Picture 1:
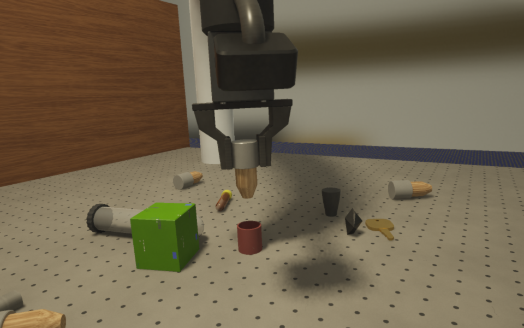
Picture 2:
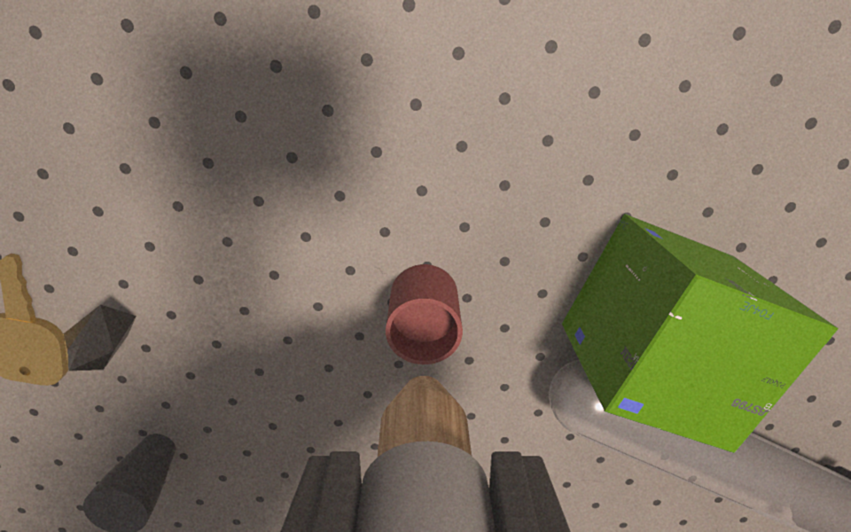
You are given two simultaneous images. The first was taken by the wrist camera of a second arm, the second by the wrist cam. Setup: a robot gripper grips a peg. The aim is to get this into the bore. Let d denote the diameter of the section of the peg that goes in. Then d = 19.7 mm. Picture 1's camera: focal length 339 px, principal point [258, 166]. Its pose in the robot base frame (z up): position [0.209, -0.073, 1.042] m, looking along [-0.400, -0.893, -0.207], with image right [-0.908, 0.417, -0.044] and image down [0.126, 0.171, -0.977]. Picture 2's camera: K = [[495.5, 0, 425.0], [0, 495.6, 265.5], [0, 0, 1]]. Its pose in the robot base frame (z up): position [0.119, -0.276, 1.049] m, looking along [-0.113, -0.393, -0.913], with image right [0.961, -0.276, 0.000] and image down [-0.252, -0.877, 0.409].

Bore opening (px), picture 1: [249, 225]
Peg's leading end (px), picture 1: [247, 197]
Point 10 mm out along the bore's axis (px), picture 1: [248, 214]
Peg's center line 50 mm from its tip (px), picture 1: [244, 143]
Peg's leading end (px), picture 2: [423, 391]
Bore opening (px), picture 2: [424, 332]
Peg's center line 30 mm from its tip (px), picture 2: [424, 491]
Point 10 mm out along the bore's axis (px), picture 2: [424, 351]
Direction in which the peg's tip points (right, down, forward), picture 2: [-0.01, -0.41, 0.91]
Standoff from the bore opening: 27.4 mm
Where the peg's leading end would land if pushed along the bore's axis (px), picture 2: [424, 332]
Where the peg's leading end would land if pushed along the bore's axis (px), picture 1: [249, 225]

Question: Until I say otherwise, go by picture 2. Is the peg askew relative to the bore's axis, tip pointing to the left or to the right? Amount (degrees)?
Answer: Left, 1°

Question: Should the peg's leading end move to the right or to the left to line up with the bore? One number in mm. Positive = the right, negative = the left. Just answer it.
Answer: 0.0
